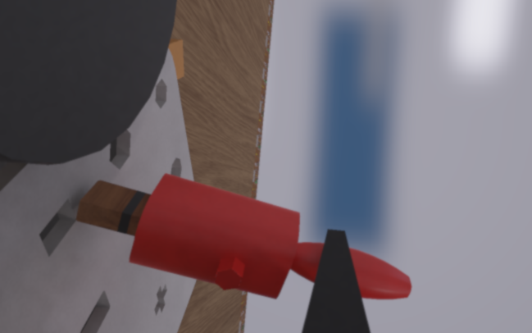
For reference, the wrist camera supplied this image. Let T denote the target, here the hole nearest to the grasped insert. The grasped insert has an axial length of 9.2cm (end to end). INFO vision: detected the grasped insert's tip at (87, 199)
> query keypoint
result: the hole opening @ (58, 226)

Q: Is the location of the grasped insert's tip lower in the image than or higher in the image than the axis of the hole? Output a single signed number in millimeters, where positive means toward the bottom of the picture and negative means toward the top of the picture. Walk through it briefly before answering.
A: Tip at (87, 199), hole at (58, 226)
Gap along the axis ≈ 2.3 mm
Pushed straight in, it lands at (78, 198)
Its miss has a component of 29.3 px toward the top of the picture
Scale that way ≈ 4.17 px/mm
Offset = 29.3 / 4.17 = 7.0 mm
So: -7.0
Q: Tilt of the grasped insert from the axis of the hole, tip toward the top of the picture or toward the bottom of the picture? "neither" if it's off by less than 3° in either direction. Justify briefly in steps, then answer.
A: Tip at (87, 199)
50 mm back along its center line: (273, 250)
If it were straight, that would be at (280, 210)
The difference has a component of 41.0 px toward the bottom of the picture
At about 3.85 px/mm, that's 41.0 / 3.85 = 10.6 mm
Its rear end leans asin(10.6 / 50) = 12° that way, so its tip points toward the top of the picture
So: Up
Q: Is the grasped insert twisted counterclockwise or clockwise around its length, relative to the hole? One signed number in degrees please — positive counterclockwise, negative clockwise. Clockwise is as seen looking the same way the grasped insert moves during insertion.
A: -11
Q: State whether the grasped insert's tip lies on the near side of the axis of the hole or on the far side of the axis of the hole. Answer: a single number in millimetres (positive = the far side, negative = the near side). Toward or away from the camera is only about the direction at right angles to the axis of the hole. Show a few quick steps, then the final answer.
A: Tip at (87, 199), hole at (58, 226)
Gap along the axis ≈ 2.3 mm
Pushed straight in, it lands at (78, 198)
Its miss has a component of 13.8 px to the far side
Scale that way ≈ 2.32 px/mm
Offset = 13.8 / 2.32 = 5.9 mm
So: 5.9
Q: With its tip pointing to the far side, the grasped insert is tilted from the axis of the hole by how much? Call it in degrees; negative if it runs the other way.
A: -14
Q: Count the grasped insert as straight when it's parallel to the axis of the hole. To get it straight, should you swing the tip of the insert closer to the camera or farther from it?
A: farther
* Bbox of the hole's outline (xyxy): [39, 198, 76, 257]
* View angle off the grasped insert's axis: 76°
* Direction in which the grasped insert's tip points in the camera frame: [-0.93, -0.32, -0.19]
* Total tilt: 19°
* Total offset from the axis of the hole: 9.2 mm
